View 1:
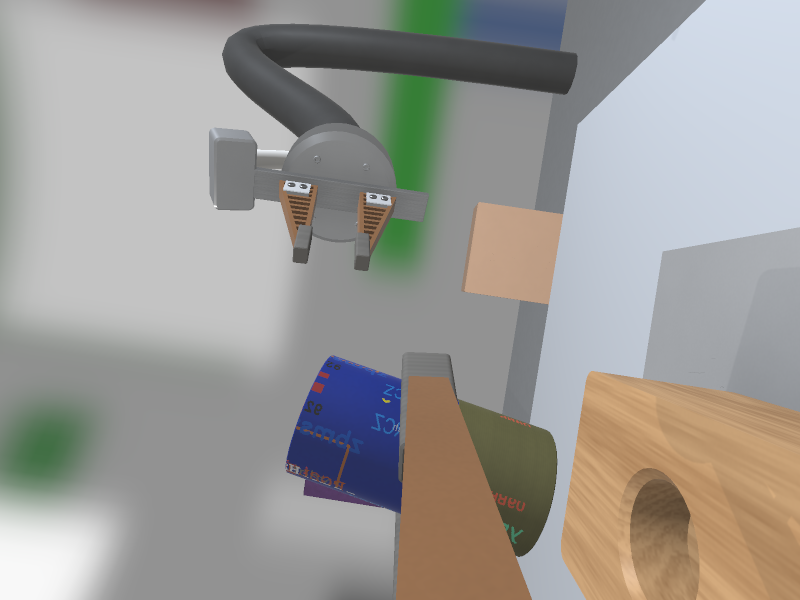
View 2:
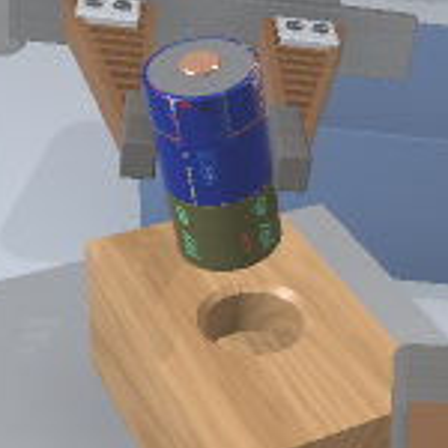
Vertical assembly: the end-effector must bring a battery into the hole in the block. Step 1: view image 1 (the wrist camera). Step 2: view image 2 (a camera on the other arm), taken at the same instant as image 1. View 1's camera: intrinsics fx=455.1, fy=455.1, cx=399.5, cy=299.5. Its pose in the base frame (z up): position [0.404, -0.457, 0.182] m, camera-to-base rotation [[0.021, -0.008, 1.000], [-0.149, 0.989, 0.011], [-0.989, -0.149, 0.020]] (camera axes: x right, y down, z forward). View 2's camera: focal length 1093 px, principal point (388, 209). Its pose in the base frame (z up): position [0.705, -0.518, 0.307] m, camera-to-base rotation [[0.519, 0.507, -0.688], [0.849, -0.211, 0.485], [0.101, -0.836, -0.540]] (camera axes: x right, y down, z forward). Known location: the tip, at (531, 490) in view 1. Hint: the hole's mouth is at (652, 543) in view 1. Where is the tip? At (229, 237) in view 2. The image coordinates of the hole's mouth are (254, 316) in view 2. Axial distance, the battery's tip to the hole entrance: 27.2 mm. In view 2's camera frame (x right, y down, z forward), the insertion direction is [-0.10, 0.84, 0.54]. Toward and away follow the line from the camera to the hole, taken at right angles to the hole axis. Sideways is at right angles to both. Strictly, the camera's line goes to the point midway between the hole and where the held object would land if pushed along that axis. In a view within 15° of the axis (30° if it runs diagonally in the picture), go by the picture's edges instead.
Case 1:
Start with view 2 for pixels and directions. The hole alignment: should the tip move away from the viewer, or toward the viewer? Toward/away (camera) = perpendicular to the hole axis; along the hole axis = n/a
away
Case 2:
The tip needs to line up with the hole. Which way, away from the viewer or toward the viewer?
away
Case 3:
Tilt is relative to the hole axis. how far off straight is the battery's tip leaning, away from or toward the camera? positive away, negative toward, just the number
+6.0°
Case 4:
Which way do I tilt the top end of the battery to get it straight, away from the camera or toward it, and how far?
Away from the camera, 6.0 degrees
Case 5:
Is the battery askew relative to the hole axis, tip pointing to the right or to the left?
right
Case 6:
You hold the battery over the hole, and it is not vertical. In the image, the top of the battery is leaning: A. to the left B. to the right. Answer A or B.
A
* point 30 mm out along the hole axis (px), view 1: (512, 521)
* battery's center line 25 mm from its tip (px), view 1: (419, 450)
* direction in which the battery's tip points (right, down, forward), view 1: [0.95, 0.32, -0.04]
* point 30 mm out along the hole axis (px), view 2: (259, 223)
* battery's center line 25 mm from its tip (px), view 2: (216, 157)
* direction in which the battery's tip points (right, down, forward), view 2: [0.04, 0.77, 0.64]
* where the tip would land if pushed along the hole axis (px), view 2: (227, 322)
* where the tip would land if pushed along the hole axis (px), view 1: (659, 510)
